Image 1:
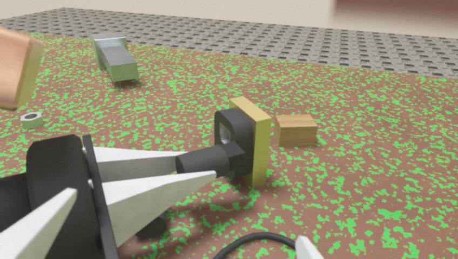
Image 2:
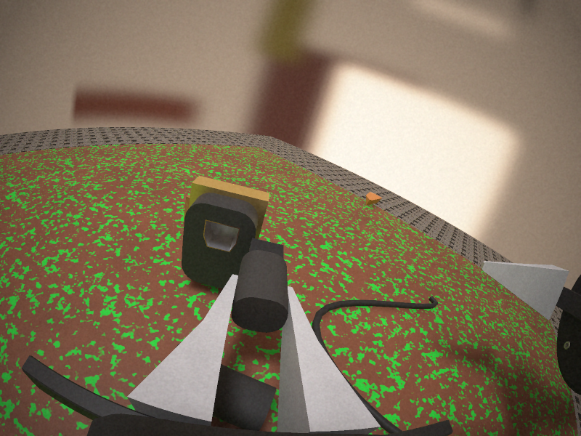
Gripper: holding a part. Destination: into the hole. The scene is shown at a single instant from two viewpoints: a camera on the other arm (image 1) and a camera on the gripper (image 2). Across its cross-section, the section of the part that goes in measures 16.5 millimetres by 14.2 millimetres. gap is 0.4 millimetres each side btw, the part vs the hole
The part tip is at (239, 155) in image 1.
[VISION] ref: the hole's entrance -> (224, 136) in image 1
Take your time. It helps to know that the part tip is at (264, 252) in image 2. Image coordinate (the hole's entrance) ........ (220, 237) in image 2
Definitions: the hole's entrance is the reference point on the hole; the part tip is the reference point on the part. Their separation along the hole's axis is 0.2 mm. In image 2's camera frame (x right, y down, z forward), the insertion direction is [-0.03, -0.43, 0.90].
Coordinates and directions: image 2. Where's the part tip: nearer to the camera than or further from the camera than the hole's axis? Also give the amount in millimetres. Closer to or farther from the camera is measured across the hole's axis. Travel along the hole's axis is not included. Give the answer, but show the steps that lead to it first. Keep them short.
Image 2: tip at (264, 252), hole at (220, 237)
Image 1: tip at (239, 155), hole at (224, 136)
Let g be the gap along the axis, d the offset away from image 2's camera, and s the offset to the right in image 2
s ≈ 24.5 mm
In image 2 it looks -1.7 mm out along the axis: 0.55 g + 0.83 d - 0.14 s = -1.7
In image 1 it looks -7.0 mm out along the axis: 0.92 g + 0.22 d - 0.31 s = -7.0
Solving: g = 0.2 mm, d = 2.0 mm
Answer: 2.0 mm further
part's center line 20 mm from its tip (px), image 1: (214, 162)
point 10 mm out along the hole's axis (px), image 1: (213, 139)
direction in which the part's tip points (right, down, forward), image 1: [0.89, -0.21, 0.40]
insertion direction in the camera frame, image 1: [0.89, -0.21, 0.40]
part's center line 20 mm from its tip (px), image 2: (262, 276)
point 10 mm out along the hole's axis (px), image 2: (216, 247)
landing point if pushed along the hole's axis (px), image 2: (264, 252)
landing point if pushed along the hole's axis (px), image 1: (239, 154)

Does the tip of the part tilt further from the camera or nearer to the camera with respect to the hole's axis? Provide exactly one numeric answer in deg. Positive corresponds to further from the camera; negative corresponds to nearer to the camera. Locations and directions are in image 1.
0
